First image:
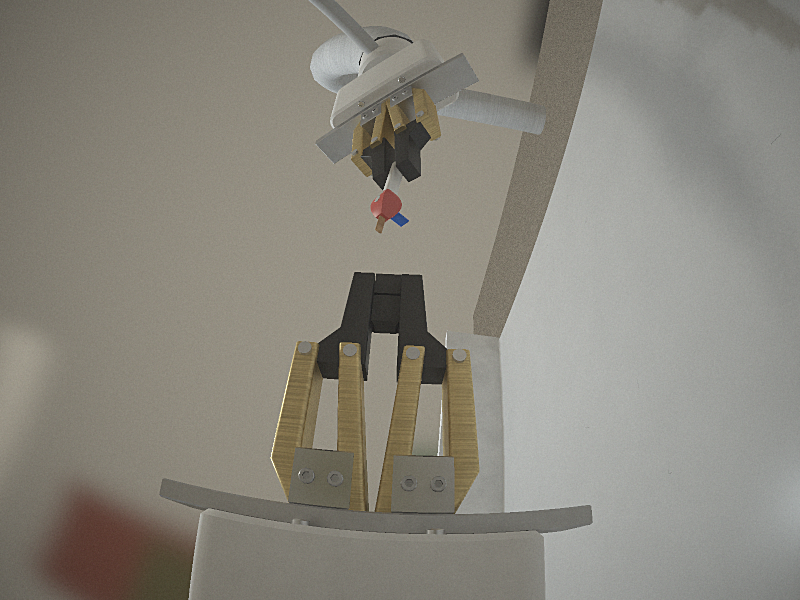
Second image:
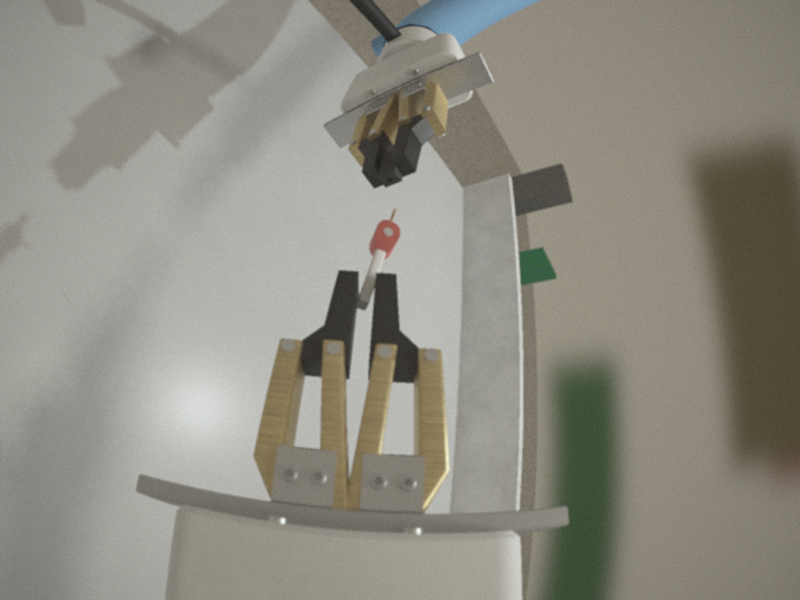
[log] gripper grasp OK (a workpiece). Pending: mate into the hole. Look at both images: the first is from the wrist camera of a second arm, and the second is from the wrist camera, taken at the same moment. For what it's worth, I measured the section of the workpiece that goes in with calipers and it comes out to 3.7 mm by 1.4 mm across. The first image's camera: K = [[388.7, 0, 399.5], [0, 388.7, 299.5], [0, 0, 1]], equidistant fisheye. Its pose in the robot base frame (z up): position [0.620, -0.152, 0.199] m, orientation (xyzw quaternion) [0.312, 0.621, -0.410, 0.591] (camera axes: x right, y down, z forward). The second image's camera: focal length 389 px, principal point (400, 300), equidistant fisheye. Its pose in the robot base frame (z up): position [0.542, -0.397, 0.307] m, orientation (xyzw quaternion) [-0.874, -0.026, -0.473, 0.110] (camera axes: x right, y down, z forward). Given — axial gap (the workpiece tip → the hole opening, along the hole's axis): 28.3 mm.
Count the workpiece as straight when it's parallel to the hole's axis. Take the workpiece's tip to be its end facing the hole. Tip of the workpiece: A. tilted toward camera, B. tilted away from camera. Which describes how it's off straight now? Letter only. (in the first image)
B
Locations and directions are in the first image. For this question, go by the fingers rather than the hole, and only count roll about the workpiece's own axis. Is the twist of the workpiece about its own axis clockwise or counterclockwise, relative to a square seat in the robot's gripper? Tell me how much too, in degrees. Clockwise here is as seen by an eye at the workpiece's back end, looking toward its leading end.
Can't tell exactly from this view: probably between 26° clockwise and 12° counterclockwise. A closer look or another angle would help.
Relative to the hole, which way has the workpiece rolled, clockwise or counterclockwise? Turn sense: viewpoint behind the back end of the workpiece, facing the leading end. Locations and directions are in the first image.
counterclockwise
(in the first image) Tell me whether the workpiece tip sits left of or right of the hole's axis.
left
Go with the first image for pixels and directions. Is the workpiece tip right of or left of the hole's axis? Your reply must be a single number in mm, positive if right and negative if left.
-6
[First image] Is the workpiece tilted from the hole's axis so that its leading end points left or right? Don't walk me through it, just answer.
left
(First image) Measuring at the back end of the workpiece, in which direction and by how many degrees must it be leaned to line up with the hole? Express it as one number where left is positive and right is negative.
+7°
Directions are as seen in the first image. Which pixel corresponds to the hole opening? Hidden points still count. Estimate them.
(388, 279)
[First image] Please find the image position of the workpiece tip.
(378, 231)
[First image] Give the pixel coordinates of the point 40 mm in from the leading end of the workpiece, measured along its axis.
(394, 179)
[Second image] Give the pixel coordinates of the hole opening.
(389, 179)
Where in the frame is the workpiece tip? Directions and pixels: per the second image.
(394, 211)
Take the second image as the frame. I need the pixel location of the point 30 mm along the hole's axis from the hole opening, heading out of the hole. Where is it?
(382, 218)
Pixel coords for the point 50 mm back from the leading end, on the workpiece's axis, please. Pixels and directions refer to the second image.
(363, 299)
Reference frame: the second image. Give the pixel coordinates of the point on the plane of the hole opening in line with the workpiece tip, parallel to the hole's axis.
(400, 175)
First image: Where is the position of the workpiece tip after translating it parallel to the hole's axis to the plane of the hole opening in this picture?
(372, 278)
